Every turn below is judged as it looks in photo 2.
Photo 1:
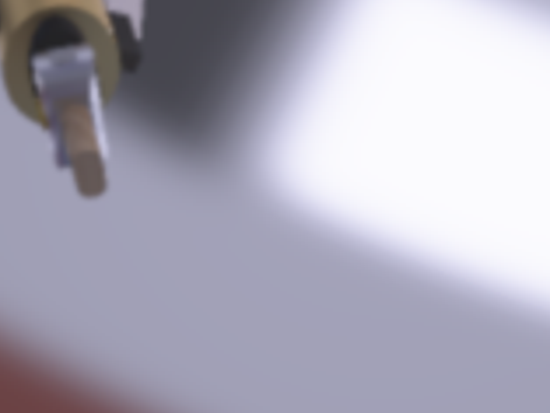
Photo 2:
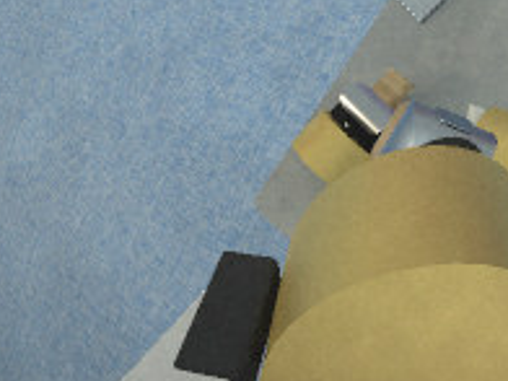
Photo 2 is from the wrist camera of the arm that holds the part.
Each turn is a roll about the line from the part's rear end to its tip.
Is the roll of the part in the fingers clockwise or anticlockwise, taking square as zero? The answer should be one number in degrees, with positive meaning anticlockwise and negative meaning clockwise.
-26
